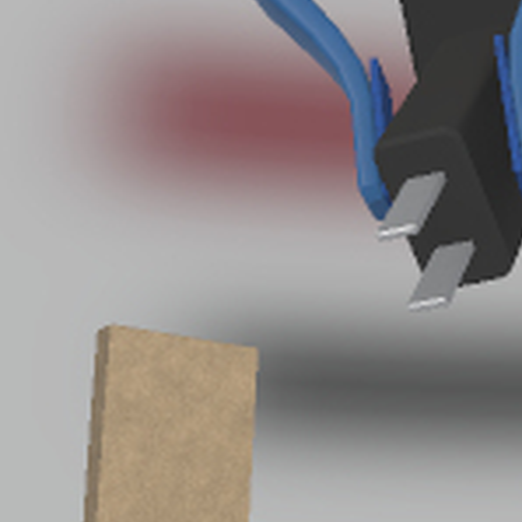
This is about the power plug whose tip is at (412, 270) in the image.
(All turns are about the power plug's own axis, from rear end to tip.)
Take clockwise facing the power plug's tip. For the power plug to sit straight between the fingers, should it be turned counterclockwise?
no
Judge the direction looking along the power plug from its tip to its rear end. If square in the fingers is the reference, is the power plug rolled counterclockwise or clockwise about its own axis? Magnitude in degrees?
counterclockwise, 9°
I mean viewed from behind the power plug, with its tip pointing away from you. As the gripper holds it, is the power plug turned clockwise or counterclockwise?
clockwise
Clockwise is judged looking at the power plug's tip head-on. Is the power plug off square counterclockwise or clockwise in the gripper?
counterclockwise
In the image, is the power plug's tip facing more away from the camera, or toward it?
toward
